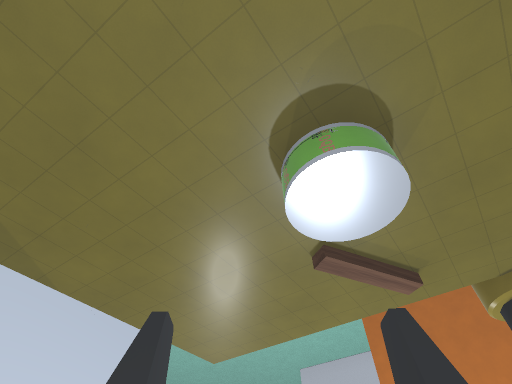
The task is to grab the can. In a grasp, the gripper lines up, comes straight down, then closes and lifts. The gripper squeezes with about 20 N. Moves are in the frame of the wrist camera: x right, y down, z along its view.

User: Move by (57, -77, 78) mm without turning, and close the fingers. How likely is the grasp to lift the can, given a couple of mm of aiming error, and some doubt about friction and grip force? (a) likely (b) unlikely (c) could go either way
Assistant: c
